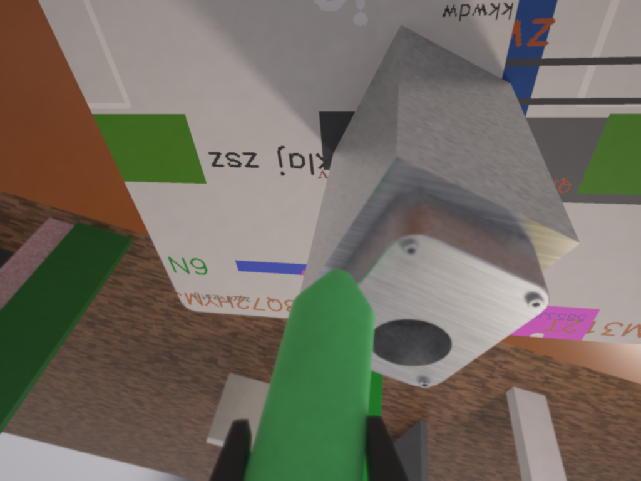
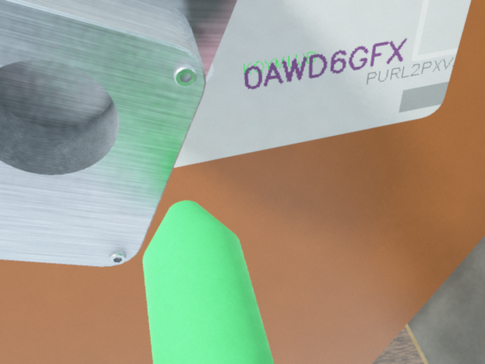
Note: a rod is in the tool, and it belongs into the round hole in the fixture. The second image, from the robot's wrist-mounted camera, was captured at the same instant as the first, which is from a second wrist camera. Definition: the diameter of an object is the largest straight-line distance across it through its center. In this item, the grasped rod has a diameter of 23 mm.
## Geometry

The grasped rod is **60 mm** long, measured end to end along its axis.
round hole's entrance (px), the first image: (409, 344)
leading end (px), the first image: (338, 279)
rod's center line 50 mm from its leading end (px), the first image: (309, 450)
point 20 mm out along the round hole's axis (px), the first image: (409, 399)
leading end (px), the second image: (184, 211)
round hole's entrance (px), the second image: (47, 123)
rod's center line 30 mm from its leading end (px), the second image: (204, 317)
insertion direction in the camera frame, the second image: [-0.22, -0.67, 0.71]
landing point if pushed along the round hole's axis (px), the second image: (183, 208)
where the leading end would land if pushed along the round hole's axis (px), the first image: (339, 275)
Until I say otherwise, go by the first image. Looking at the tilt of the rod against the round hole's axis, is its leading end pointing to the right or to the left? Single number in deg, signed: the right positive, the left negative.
0.3
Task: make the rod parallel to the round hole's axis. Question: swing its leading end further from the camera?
no
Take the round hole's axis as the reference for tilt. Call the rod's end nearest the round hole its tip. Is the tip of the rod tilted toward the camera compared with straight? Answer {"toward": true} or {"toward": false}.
{"toward": false}
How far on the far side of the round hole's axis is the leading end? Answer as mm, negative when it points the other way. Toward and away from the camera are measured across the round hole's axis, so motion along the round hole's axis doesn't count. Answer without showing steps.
-32.1
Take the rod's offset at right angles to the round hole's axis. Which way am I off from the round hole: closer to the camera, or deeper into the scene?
Closer to the camera.
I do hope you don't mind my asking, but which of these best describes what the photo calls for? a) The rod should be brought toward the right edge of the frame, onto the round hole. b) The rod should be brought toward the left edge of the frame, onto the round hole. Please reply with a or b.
a
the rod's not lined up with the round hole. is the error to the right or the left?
to the left
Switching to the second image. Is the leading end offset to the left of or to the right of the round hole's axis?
right
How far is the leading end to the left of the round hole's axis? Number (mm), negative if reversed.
-28.7
